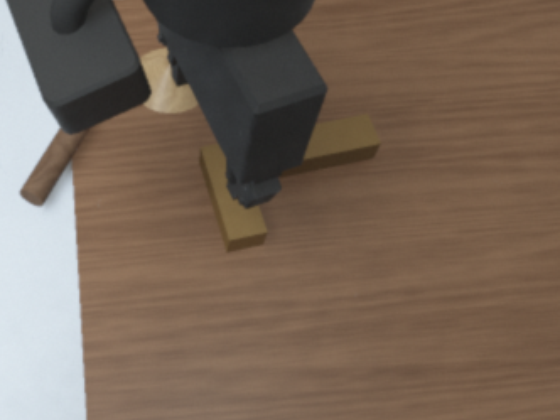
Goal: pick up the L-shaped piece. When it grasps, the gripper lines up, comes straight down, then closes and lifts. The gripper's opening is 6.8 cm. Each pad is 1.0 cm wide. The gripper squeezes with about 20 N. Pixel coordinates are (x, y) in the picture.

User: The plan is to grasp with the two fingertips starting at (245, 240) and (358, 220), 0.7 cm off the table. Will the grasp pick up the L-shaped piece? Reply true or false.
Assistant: false
